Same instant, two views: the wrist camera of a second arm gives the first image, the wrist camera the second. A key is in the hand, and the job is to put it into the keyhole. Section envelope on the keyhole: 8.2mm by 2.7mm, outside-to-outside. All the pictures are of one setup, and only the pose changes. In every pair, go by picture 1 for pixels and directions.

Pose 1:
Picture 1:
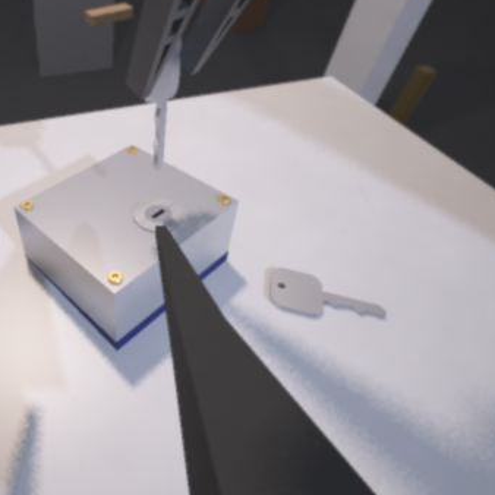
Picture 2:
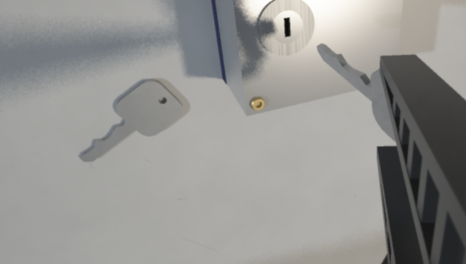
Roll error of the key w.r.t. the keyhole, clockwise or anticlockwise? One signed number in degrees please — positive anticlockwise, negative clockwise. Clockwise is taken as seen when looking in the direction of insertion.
15.5

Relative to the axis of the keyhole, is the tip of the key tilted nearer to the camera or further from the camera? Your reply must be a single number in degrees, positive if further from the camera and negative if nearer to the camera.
-14.3

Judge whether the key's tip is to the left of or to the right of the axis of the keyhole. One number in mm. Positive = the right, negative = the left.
-1.8

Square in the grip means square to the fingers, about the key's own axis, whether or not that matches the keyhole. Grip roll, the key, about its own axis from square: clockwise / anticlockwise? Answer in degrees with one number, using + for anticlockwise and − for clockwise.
14.2

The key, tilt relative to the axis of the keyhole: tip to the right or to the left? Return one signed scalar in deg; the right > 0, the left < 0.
-0.1

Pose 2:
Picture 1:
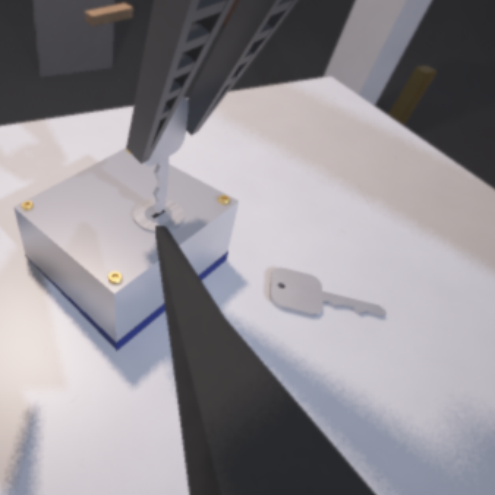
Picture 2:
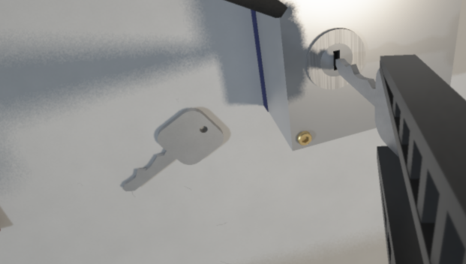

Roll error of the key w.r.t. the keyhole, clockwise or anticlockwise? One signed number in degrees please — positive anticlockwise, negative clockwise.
0.0

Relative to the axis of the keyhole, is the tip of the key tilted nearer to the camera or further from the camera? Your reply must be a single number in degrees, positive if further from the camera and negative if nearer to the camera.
0.0

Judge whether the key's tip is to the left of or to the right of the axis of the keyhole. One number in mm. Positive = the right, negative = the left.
0.0

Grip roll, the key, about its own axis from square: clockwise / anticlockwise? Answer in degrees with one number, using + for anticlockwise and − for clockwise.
0.0

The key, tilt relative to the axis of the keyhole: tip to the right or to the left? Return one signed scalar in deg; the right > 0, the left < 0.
0.0

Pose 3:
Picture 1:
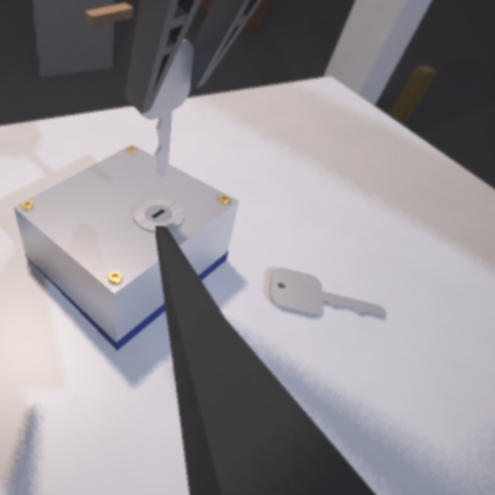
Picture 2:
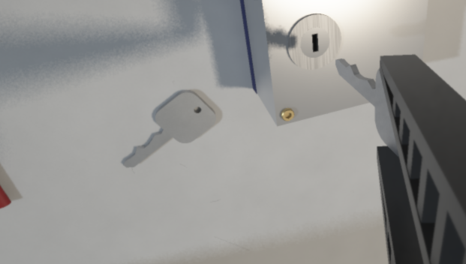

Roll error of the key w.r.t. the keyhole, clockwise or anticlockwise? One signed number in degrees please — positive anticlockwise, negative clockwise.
0.0

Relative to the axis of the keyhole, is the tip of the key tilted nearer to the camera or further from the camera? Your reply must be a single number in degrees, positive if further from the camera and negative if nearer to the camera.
0.0

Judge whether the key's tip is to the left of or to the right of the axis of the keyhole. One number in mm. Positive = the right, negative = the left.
-0.1

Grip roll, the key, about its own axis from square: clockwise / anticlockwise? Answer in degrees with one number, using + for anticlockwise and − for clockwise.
0.0

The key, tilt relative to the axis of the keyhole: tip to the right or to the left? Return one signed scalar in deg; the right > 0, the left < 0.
0.1

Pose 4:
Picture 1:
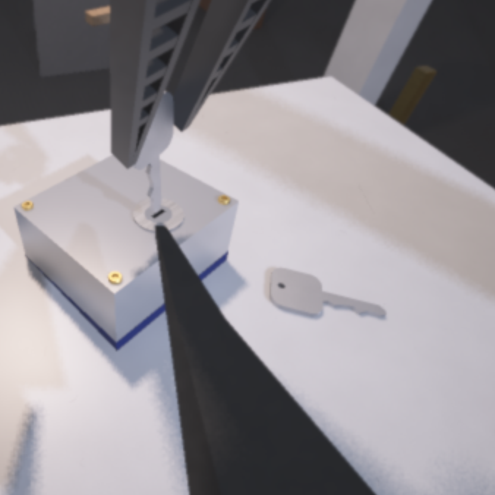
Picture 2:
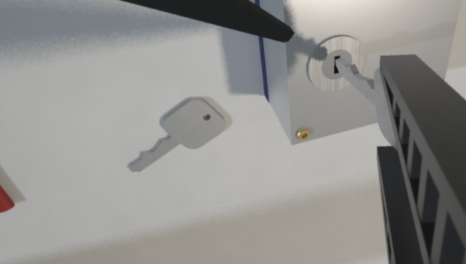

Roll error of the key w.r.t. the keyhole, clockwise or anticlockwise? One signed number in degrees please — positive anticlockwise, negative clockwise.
5.7

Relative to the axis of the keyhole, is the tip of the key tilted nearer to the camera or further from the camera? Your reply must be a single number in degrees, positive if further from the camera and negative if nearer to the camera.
4.1

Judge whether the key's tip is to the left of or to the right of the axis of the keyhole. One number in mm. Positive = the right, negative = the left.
-1.7

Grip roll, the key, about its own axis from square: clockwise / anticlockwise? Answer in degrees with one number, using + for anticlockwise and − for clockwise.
5.7

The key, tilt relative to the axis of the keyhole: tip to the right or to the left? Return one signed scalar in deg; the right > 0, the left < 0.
4.5

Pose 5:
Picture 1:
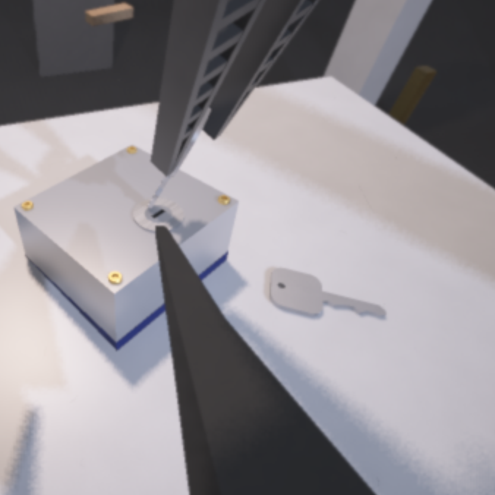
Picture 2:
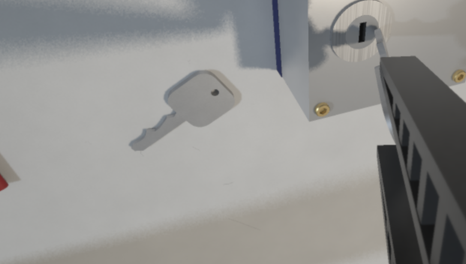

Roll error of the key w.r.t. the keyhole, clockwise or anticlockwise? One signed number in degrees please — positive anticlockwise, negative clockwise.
25.9

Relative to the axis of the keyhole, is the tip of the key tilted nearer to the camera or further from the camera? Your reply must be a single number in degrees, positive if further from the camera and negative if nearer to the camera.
9.5

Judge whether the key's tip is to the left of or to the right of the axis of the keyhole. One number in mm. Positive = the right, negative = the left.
-4.4

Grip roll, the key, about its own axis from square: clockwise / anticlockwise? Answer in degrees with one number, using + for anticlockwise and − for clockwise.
21.8

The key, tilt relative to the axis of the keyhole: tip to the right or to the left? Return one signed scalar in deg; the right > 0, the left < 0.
-19.6
